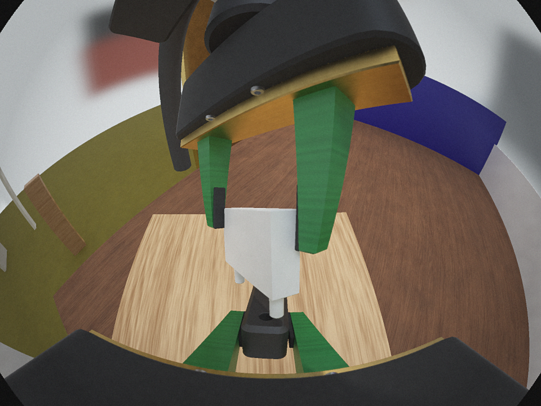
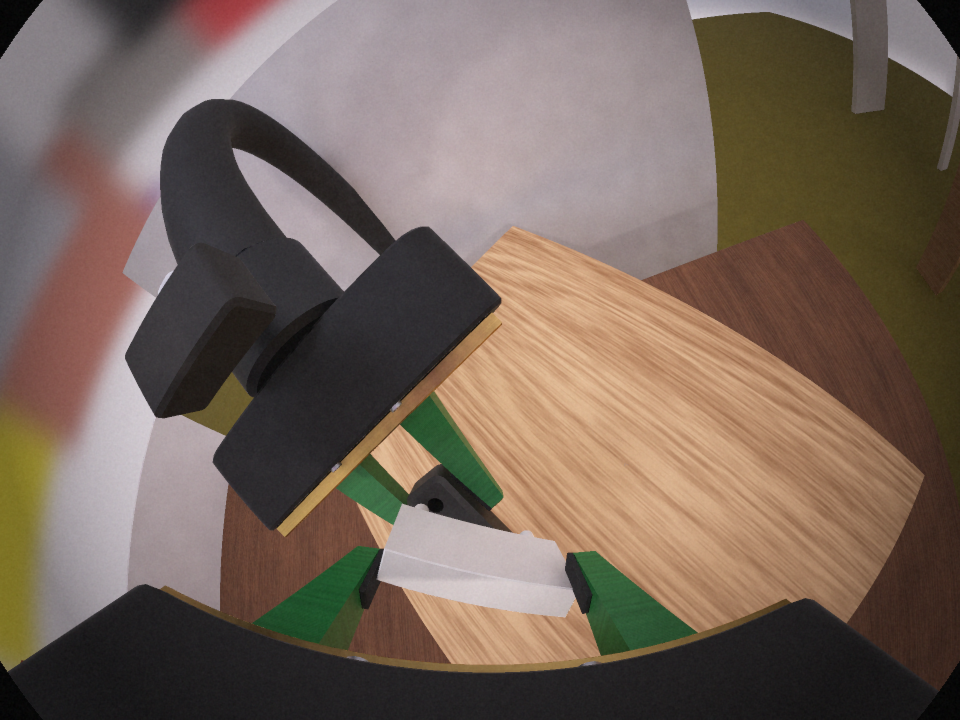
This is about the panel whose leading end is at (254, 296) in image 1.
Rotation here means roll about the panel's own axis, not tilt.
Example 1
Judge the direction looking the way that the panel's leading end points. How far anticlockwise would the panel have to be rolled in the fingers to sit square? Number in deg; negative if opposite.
16
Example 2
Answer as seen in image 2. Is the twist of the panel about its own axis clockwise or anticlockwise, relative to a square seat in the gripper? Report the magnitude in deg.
Clockwise, 16 degrees
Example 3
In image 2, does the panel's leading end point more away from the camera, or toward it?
Away
